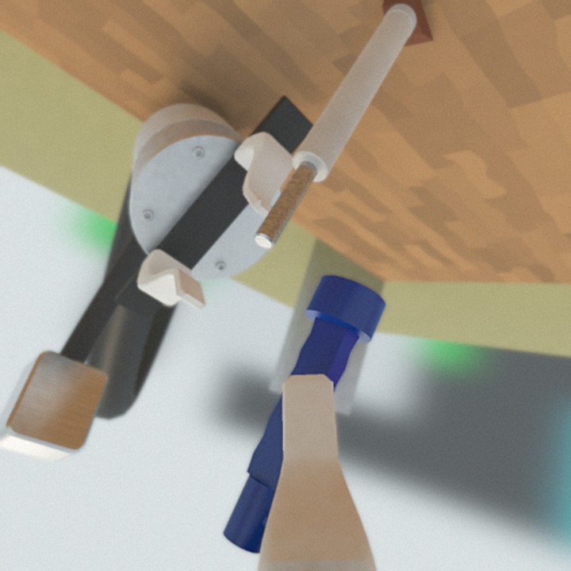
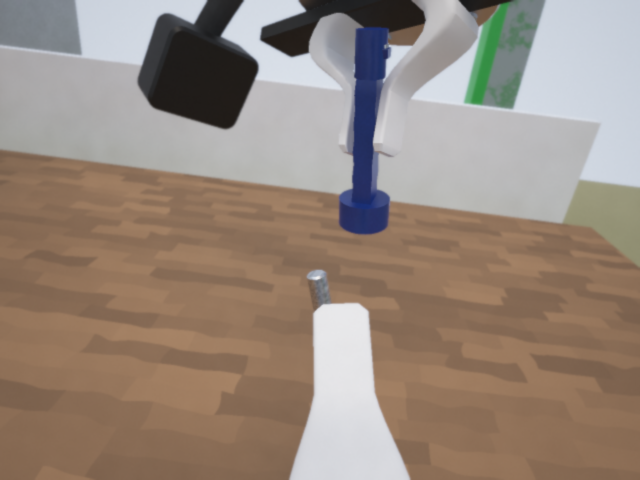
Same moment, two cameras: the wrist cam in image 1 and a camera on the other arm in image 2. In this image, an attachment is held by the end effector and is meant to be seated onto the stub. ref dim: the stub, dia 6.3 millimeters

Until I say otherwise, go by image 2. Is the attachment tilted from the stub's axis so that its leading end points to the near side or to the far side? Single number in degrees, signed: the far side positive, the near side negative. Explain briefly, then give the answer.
If it were straight, the attachment would be seen about 71° from end-on
It's seen about 62° from end-on
Its rear end leans 71 - 62 = 9° to the near side, so its leading end points to the far side
Final answer: 9
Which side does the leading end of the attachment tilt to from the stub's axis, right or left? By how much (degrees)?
9 deg left
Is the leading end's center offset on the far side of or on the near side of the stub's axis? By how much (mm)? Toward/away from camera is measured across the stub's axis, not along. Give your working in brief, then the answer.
Image 2: leading end at (363, 223), stub at (316, 273)
Image 1: leading end at (353, 291), stub at (263, 242)
Let g be the gap along the axis, d the offset away from image 2's camera, and s the offset to the right in image 2
s ≈ 18.4 mm
In image 2 it looks 14.4 mm out along the axis: 0.91 g + 0.41 d - 0.03 s = 14.4
In image 1 it looks -1.6 mm out along the axis: 0.87 g - 0.46 d + 0.19 s = -1.6
Solving: g = 6.2 mm, d = 22.8 mm
Final answer: 22.8 mm to the far side
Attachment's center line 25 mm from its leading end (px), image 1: (312, 383)
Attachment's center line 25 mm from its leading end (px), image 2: (366, 155)
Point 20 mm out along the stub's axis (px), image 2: (304, 213)
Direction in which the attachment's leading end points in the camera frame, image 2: [0.01, 0.86, 0.50]
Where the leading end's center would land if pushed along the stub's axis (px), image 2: (365, 239)
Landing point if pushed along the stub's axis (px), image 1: (362, 272)
